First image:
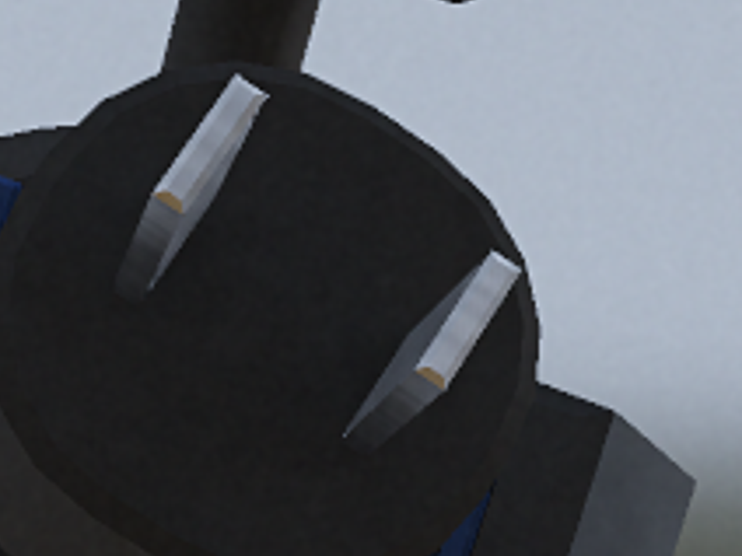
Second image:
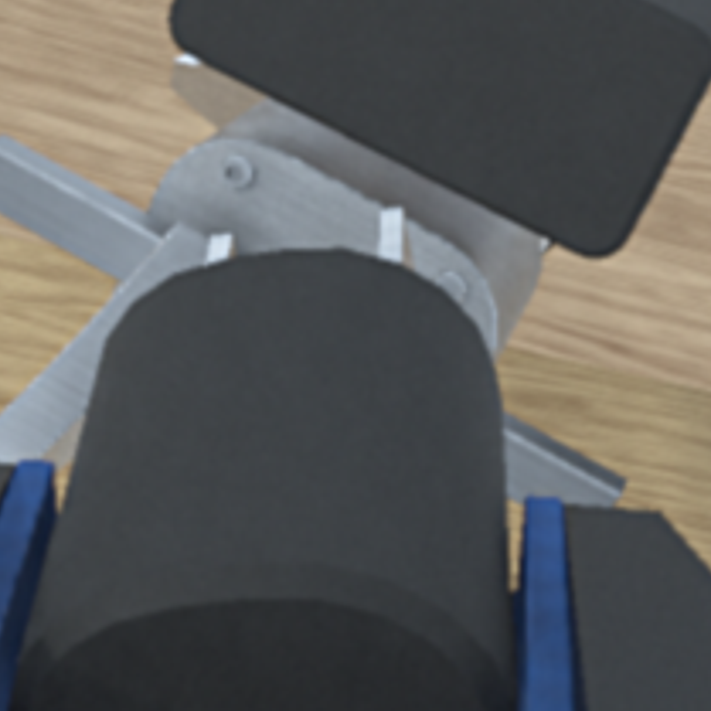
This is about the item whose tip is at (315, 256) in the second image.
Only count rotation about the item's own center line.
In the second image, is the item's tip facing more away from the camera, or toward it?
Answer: away
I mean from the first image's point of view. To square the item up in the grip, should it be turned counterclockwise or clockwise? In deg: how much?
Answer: 13 deg counterclockwise
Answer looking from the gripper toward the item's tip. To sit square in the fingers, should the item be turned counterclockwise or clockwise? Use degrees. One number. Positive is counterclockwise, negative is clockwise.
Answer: -13
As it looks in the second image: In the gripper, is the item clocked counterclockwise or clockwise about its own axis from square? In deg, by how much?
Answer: 13 deg counterclockwise
